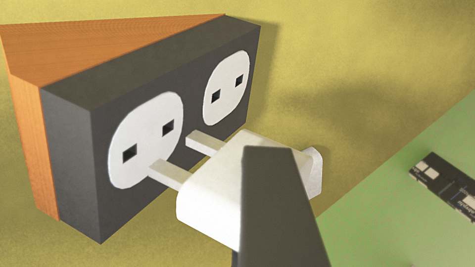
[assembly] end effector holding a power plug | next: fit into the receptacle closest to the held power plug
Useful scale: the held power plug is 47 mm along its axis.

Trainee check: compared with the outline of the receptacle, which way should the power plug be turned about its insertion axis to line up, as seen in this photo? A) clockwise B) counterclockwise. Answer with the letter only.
A
